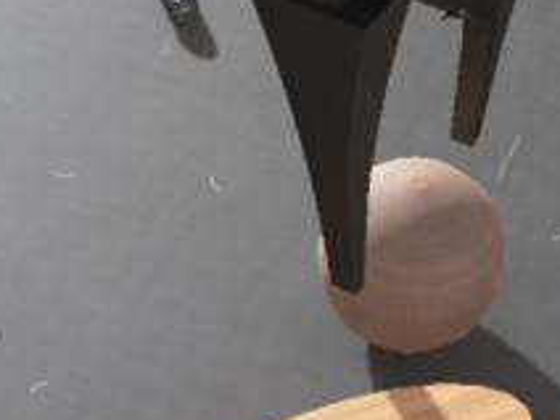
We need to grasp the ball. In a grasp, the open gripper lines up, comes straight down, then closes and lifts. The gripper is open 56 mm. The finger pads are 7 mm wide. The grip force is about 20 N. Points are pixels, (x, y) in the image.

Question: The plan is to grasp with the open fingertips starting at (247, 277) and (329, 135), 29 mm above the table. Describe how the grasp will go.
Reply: The fingers miss it, and close on air.
